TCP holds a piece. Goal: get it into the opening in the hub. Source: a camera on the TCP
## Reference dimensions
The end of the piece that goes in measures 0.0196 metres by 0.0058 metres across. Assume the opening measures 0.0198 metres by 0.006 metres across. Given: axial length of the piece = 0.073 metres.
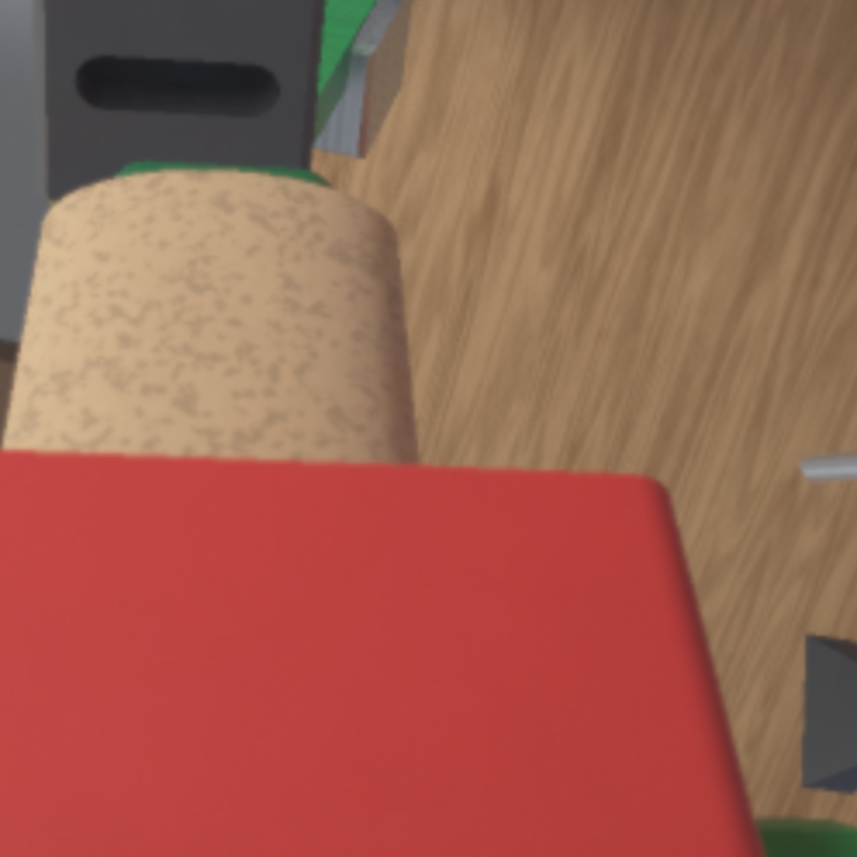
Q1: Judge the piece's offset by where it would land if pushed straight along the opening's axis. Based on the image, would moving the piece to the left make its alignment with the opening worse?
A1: No
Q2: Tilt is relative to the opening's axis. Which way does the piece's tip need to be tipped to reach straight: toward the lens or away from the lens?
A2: Away from the lens, by 6°.
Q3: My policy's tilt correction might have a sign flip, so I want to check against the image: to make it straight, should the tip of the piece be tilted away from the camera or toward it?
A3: The tip should be tilted away from the camera.
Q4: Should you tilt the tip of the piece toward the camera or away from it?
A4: away
